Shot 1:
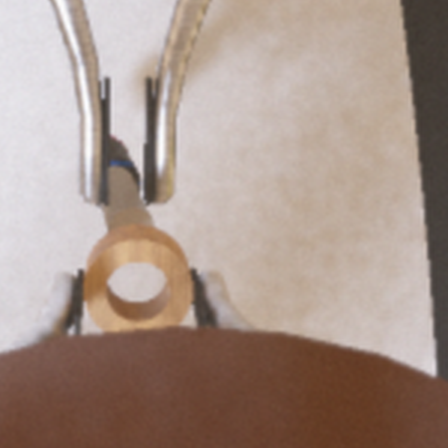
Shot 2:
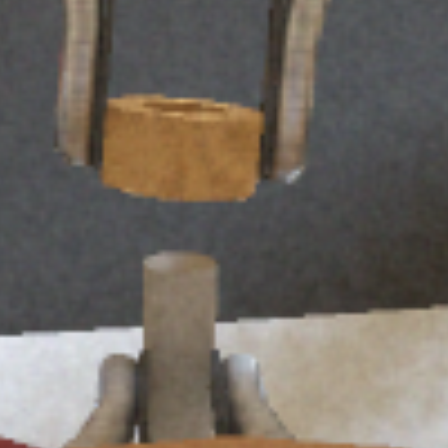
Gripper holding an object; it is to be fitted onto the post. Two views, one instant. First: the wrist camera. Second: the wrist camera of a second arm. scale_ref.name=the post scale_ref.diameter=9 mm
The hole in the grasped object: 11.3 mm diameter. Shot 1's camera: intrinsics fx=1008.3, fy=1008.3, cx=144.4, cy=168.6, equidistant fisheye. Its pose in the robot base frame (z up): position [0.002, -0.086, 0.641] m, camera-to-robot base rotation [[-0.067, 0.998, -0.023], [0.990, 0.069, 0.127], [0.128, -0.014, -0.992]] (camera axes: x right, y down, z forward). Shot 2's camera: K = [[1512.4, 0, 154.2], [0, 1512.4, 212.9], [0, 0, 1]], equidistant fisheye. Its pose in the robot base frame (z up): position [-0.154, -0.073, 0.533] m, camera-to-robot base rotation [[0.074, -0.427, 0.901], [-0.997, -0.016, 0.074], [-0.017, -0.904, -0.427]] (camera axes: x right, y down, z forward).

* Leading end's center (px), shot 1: (136, 273)
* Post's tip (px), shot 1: (132, 230)
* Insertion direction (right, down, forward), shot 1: [-0.11, -0.19, 0.98]
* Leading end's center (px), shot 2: (178, 186)
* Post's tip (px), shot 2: (179, 262)
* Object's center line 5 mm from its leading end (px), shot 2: (181, 147)
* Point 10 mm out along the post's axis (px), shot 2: (180, 182)
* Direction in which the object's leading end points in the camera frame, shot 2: [-0.08, 0.98, 0.19]
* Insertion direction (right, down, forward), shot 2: [0.00, 0.97, 0.24]
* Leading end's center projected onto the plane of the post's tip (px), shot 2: (178, 249)
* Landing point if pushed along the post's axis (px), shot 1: (132, 261)
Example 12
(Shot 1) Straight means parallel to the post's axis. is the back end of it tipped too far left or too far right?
left
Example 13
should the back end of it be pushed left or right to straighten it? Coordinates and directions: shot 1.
right
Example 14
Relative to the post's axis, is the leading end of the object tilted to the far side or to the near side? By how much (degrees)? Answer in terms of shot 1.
Near side, 1°
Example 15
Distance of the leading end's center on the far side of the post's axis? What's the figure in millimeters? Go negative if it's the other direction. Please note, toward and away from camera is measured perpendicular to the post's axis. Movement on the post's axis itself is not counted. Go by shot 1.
6
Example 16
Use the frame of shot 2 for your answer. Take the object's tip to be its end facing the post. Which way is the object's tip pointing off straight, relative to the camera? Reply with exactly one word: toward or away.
toward
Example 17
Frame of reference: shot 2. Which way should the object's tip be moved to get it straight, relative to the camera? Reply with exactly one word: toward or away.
away
